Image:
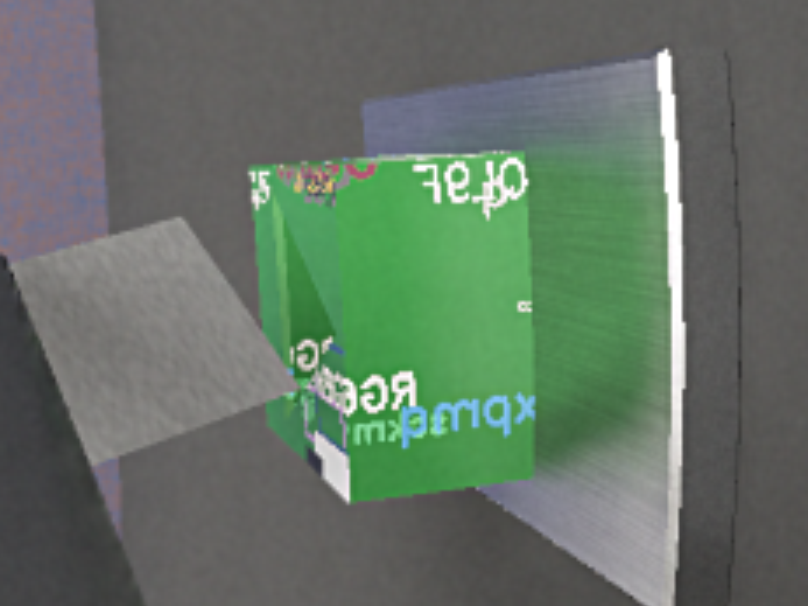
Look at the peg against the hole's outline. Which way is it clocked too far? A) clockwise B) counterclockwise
A
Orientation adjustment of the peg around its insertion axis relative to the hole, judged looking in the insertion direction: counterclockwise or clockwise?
counterclockwise
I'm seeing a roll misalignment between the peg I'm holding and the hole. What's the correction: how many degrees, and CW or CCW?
18° CCW
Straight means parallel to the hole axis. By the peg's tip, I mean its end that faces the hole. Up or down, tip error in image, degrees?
Up 11°
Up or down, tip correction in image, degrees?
Down 11°
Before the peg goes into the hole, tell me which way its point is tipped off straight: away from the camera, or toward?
Away
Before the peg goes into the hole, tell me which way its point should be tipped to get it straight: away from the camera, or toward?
Toward
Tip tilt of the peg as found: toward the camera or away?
As found, the tip is tilted 21° away from the camera.
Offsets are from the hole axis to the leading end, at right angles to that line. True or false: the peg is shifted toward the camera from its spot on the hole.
True
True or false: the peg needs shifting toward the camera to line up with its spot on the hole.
False
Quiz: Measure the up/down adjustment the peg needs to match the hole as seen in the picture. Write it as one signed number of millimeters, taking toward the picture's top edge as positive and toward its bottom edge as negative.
+2.0 mm
